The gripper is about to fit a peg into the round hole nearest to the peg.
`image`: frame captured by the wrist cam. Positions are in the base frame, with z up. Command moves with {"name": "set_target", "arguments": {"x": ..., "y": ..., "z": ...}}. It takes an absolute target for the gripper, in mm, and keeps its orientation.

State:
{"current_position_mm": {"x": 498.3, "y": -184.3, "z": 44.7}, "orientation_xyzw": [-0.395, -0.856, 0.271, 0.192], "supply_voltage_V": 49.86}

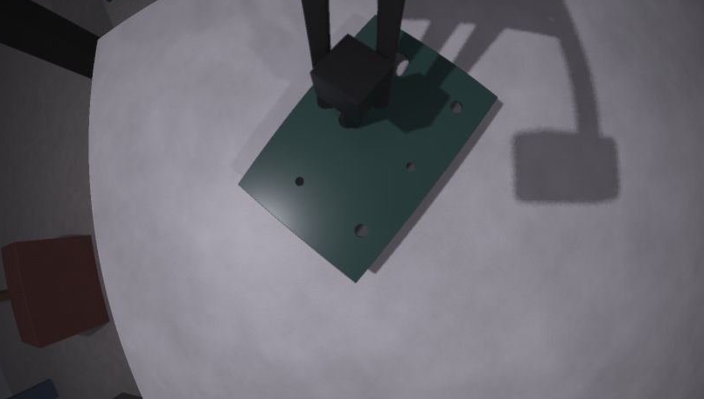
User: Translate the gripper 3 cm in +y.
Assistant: {"name": "set_target", "arguments": {"x": 498.3, "y": -154.3, "z": 44.7}}
